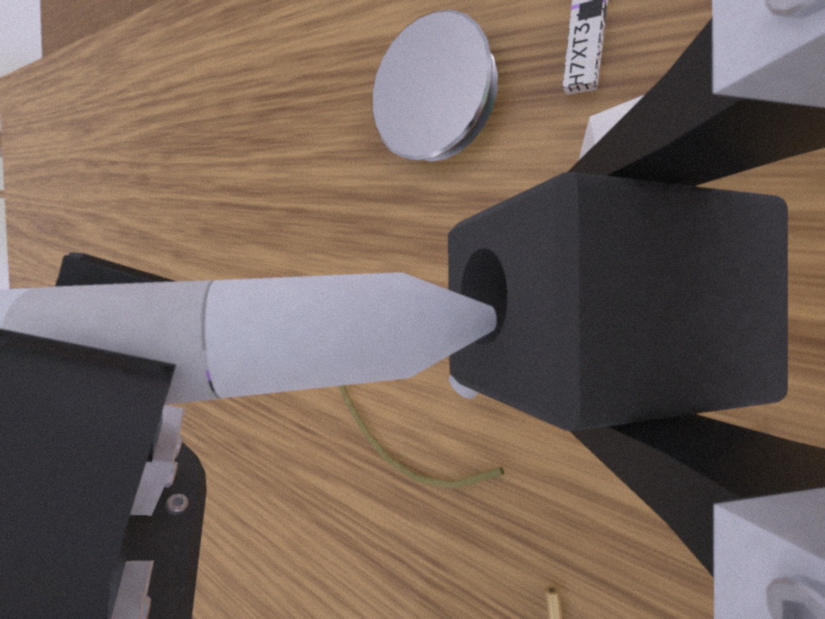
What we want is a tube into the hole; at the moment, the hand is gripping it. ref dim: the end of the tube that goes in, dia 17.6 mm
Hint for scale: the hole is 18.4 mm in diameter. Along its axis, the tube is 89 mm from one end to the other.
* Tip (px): (490, 318)
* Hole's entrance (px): (481, 297)
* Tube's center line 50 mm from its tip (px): (176, 342)
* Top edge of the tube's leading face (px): (490, 306)
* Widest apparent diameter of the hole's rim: 98 px
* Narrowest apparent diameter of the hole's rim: 47 px
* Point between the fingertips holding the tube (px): (116, 306)
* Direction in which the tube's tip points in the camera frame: [0.97, -0.06, 0.24]
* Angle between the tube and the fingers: 63°
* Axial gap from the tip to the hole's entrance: 1.0 mm
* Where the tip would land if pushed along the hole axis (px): (495, 318)
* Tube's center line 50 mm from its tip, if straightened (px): (166, 327)
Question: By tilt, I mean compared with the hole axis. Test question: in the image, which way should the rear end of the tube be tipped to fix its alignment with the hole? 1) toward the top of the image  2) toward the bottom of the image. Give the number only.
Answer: 1
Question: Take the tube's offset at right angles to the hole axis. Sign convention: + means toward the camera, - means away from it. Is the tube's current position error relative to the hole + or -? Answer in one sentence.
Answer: The error is +.
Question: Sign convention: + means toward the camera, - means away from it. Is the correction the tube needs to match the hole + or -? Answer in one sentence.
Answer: The correction is -.
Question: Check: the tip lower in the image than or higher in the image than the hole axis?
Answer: Lower
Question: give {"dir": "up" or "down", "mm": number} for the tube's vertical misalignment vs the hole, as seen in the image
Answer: {"dir": "down", "mm": 3.9}
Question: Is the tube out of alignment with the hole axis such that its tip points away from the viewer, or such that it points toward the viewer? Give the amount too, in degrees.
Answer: Toward, 5°
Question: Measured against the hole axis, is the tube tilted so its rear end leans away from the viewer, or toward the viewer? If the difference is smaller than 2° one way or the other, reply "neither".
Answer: Away
